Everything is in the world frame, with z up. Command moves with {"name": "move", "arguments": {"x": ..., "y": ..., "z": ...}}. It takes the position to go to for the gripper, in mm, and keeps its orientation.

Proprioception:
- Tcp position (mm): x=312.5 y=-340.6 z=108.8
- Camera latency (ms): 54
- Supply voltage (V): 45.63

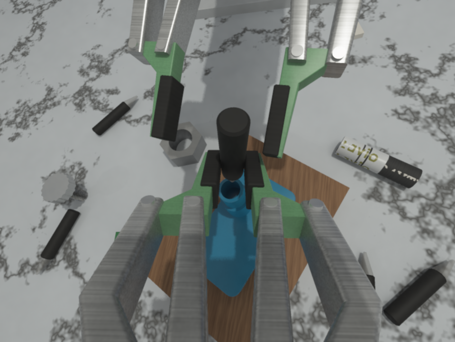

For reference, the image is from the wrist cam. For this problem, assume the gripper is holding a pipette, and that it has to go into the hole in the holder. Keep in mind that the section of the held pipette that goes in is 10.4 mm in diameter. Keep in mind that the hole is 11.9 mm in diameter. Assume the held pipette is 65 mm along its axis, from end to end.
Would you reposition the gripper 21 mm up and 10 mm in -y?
{"name": "move", "arguments": {"x": 312.5, "y": -350.6, "z": 129.8}}
